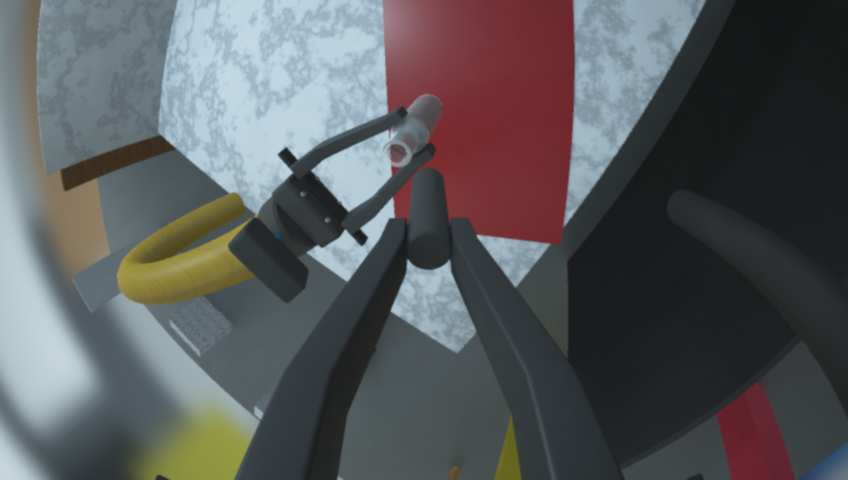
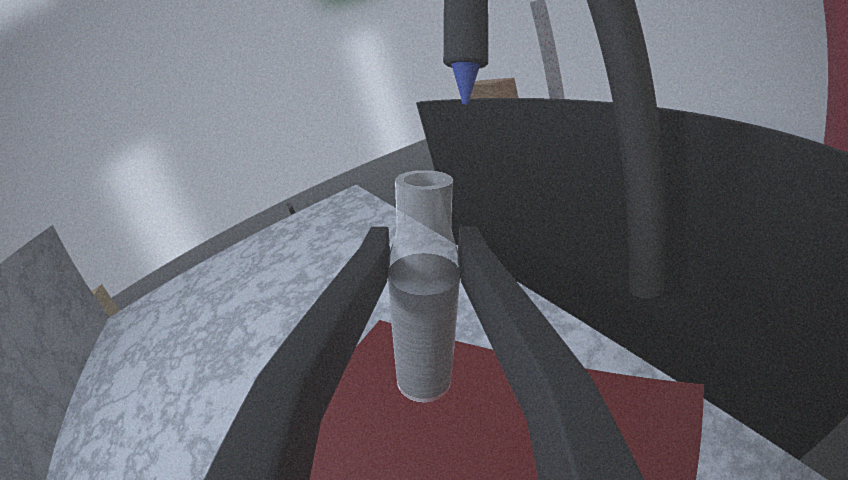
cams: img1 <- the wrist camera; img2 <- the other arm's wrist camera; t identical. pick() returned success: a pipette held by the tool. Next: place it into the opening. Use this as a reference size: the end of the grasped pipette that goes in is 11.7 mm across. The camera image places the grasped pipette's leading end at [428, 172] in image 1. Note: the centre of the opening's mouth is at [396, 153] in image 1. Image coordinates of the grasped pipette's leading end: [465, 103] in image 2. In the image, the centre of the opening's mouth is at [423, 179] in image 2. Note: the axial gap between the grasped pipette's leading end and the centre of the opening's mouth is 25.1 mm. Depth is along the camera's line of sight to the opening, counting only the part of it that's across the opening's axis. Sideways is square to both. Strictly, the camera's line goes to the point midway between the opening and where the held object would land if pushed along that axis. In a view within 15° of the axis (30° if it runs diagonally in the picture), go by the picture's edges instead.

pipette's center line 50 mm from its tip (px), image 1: [428, 206]
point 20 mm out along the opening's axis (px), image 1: [388, 165]
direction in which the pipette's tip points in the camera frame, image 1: [0.01, -0.52, 0.85]
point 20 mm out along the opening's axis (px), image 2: [423, 124]
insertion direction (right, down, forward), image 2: [0.00, 0.87, 0.50]
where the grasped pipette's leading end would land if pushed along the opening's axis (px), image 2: [463, 162]
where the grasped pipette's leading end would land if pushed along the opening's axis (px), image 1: [435, 156]
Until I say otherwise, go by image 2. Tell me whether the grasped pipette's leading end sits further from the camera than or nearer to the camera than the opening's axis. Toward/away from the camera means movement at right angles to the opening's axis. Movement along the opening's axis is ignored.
further
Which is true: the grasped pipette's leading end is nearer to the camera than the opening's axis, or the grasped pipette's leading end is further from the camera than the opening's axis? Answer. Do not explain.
further
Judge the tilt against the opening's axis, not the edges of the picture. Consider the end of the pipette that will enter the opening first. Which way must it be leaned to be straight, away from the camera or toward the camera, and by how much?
Away from the camera, 13.2°
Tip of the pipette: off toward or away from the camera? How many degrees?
Toward, 13.2°
